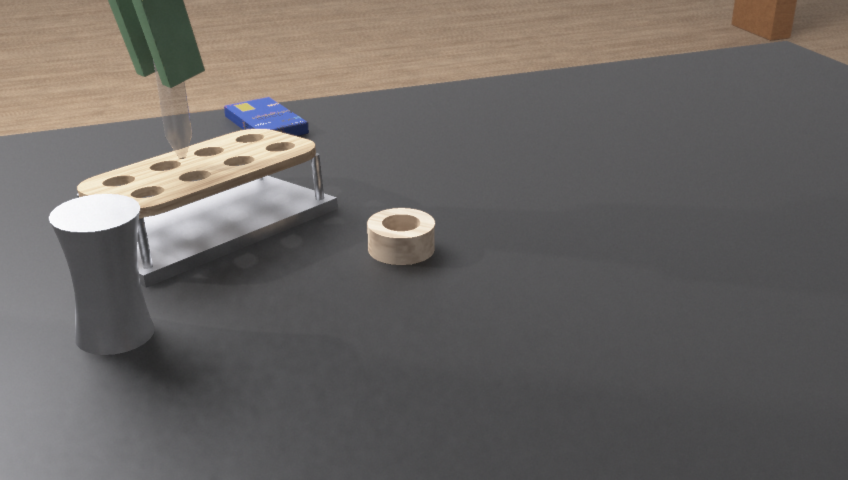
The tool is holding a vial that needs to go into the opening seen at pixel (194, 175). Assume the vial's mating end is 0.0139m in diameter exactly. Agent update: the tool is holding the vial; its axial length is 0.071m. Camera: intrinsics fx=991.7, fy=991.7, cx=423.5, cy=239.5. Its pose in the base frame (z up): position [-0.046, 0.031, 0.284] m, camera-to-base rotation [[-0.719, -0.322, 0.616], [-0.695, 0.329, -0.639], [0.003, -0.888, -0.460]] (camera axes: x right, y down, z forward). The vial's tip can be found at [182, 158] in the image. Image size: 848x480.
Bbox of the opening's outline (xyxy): [178, 170, 211, 181]
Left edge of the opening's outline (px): [178, 178]
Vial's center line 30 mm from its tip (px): [173, 101]
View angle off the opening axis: 71.5 degrees
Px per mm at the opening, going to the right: 2.0
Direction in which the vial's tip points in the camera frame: [0.07, 0.95, 0.31]
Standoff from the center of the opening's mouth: 6.3 mm
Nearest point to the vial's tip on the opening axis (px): [192, 164]
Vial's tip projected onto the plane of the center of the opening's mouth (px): [184, 169]
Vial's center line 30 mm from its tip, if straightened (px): [172, 103]
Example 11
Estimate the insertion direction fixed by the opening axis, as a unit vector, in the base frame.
[-0.09, 0.00, -1.00]
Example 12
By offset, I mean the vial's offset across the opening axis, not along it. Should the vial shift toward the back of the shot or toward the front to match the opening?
Toward the front
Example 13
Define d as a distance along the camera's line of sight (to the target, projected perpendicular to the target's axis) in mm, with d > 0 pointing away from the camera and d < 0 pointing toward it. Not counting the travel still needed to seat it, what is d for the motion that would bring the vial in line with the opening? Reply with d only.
-12.8
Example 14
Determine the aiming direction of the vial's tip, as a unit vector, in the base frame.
[-0.17, 0.06, -0.98]
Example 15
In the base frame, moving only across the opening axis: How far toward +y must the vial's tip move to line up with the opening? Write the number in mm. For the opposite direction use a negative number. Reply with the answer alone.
2.4
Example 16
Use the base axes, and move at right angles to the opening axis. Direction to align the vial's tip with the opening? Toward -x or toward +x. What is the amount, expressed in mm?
-x, 13.4 mm
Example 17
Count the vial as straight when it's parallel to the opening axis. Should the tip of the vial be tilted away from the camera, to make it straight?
Yes
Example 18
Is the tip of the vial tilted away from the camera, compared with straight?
No
